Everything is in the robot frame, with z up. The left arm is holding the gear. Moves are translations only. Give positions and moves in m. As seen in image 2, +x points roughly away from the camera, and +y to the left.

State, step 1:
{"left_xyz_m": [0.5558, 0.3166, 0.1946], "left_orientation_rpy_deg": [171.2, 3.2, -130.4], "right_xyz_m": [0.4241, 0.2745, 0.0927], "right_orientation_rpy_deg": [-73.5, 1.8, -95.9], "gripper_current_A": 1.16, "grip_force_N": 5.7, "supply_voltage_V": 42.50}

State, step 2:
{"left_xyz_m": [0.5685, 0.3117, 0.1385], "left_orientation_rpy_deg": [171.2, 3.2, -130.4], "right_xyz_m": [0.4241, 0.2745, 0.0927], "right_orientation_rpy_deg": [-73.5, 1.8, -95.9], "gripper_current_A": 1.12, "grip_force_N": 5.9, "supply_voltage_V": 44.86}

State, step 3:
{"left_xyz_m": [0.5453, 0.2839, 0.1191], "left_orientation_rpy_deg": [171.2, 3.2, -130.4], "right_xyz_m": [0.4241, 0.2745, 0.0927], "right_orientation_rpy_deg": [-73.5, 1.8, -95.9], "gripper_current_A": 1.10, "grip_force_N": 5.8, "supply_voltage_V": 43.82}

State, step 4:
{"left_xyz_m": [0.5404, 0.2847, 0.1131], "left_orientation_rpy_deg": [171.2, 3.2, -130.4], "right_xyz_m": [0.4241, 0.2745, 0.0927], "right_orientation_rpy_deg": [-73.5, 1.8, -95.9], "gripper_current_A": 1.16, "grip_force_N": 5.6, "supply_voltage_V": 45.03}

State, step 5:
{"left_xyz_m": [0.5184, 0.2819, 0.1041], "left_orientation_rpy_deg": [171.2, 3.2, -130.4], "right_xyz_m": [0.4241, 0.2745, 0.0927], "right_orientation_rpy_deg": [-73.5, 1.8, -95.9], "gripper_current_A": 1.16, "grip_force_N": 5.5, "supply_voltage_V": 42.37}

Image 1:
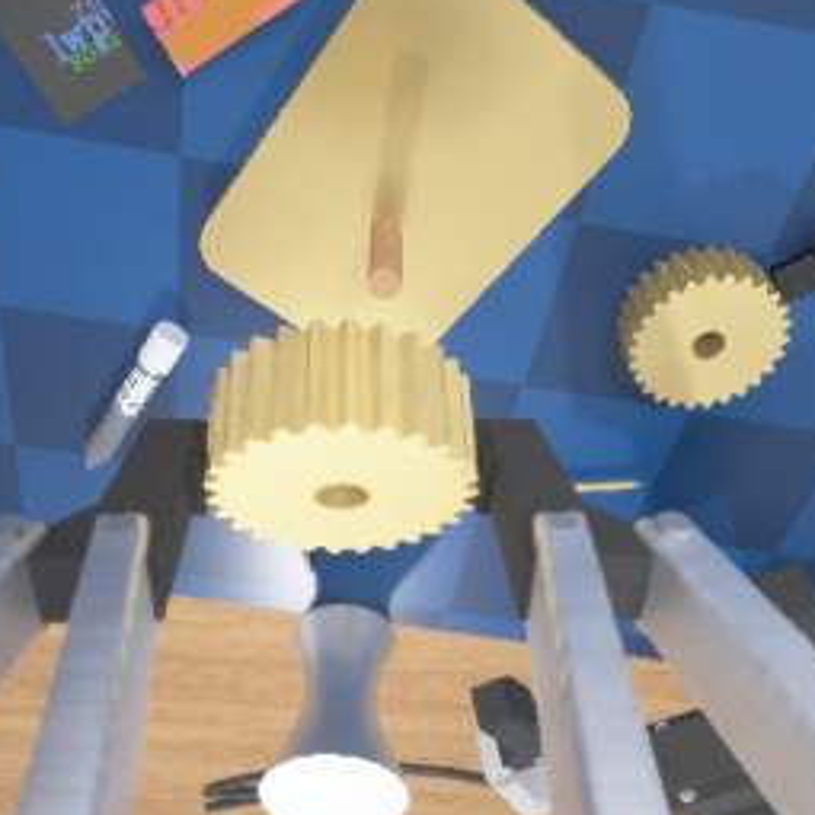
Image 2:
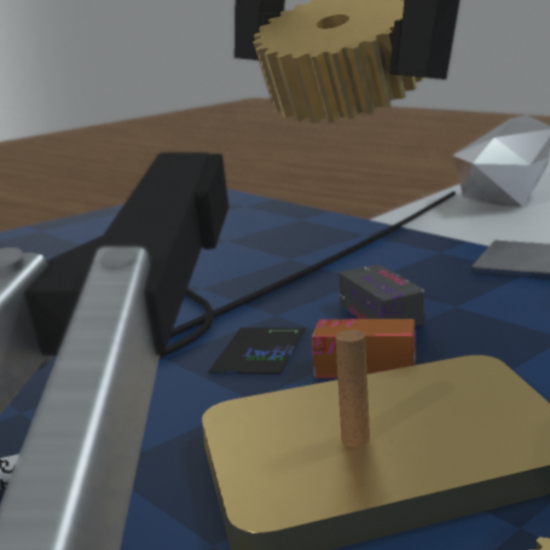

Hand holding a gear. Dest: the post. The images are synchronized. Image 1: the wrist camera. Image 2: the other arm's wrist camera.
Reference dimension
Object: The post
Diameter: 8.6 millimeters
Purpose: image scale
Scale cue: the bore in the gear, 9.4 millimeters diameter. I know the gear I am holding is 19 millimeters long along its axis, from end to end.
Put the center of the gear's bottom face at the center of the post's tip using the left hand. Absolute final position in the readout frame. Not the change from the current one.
[0.5033, 0.2855, 0.0330]

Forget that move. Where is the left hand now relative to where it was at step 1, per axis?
[-0.0374, -0.0347, -0.0905]
